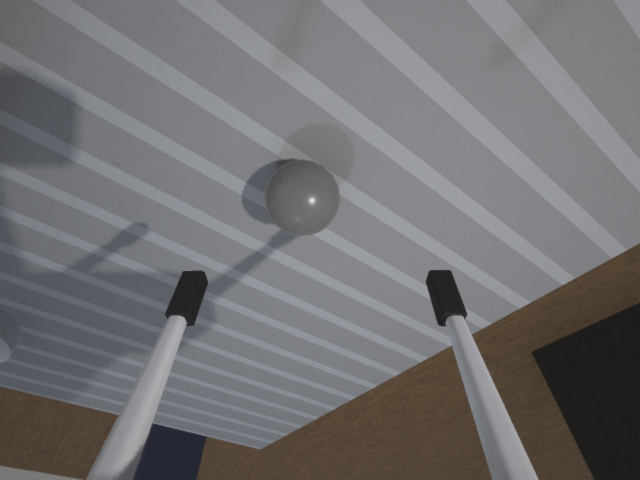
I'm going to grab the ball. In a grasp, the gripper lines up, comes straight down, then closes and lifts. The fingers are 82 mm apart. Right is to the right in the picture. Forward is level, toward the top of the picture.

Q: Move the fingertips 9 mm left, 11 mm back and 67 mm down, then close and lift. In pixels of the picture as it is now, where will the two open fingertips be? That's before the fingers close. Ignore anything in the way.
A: [226, 199] and [377, 198]

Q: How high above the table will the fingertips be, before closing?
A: 24 mm

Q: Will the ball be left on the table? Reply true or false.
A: false
